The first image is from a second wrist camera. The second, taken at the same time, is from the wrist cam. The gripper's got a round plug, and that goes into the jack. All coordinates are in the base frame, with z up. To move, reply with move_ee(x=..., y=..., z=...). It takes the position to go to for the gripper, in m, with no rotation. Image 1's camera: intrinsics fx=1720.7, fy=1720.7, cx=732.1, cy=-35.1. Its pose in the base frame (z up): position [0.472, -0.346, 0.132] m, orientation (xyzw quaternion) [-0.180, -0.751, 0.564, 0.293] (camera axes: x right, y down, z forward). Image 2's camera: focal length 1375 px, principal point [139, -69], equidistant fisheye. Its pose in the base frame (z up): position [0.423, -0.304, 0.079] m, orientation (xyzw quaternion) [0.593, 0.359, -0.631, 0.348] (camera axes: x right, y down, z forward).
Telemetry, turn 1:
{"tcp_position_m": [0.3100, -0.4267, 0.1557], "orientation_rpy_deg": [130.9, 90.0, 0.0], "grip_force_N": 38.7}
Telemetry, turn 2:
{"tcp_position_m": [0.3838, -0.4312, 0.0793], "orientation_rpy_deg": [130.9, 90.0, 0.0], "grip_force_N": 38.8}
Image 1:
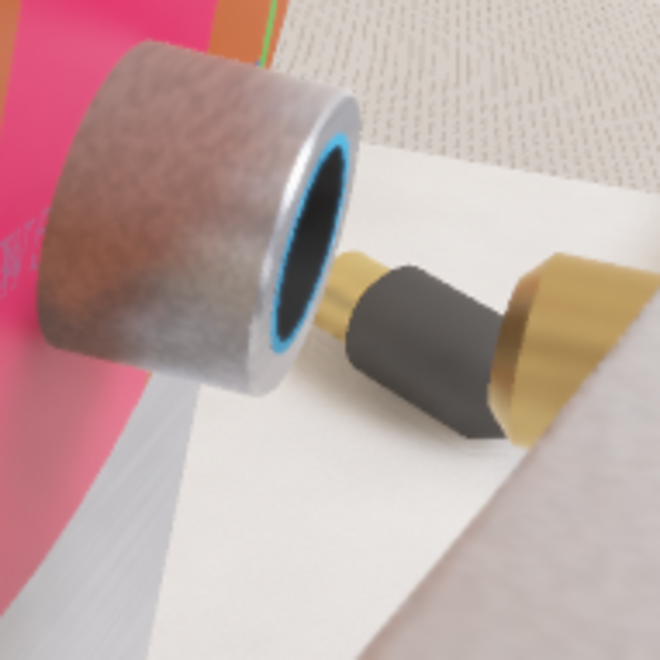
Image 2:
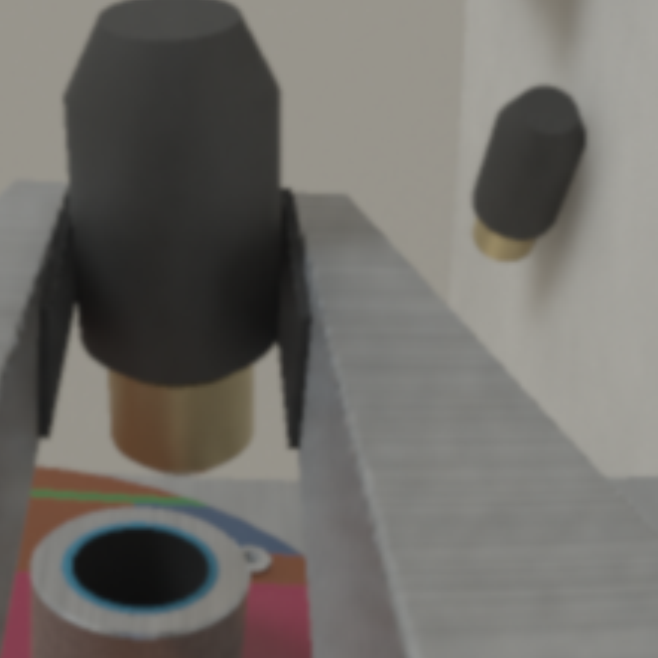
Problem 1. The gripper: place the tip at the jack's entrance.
move_ee(x=0.3955, y=-0.4416, z=0.0830)
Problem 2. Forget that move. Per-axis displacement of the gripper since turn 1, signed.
[0.0738, -0.0045, -0.0764]
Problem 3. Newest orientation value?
[130.9, 90.0, 0.0]
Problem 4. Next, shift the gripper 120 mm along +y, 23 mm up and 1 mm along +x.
move_ee(x=0.3848, y=-0.3112, z=0.1023)
